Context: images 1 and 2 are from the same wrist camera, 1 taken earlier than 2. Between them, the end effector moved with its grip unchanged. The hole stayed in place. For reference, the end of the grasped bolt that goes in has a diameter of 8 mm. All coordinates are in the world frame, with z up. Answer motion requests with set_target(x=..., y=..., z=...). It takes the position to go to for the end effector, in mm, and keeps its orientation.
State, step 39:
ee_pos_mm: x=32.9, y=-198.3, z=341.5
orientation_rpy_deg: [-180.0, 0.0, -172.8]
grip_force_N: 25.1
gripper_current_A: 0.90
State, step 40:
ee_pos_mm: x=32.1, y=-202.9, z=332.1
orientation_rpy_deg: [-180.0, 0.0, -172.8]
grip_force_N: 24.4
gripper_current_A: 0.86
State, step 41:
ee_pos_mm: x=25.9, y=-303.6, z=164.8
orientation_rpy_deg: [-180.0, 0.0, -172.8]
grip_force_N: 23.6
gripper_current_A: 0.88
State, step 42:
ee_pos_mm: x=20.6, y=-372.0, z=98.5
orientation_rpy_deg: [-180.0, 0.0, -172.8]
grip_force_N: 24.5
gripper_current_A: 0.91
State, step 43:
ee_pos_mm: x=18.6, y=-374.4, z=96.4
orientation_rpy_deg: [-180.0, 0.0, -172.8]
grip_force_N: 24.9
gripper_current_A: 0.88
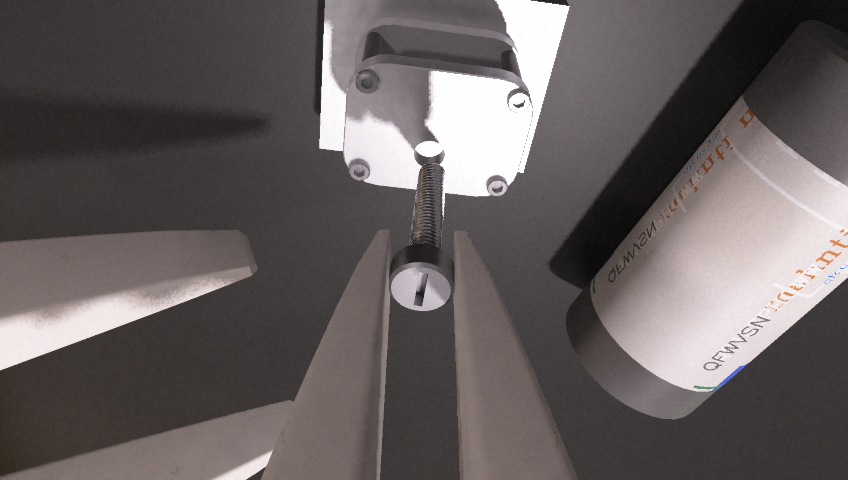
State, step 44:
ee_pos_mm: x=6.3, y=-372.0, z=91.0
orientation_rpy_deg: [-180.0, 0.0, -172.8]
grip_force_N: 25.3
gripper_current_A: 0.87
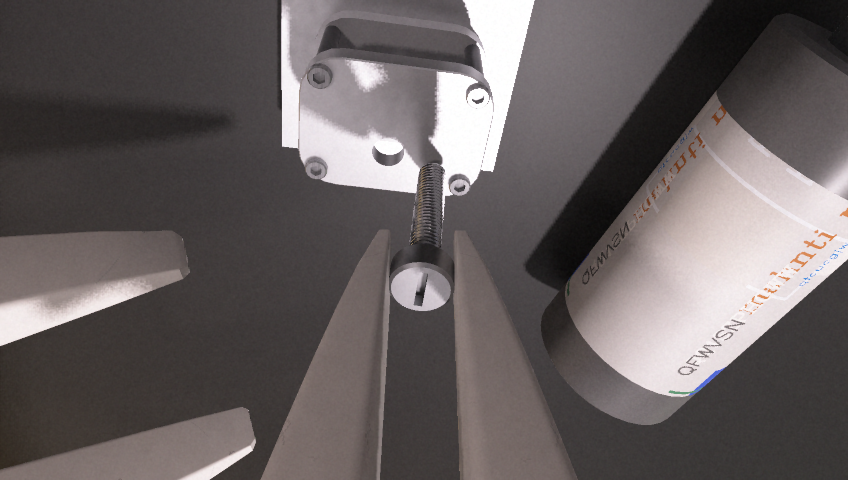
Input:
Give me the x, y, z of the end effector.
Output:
x=6.3, y=-372.0, z=91.0
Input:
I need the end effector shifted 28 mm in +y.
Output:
set_target(x=6.3, y=-344.0, z=91.0)
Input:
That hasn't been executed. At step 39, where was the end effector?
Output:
x=32.9, y=-198.3, z=341.5
